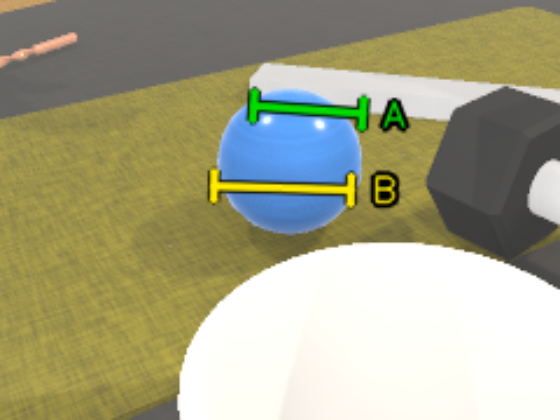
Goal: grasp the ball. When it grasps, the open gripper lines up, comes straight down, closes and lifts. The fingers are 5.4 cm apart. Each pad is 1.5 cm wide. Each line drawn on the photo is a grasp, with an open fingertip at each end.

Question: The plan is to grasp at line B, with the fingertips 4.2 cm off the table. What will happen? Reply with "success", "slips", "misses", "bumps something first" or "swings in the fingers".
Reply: misses
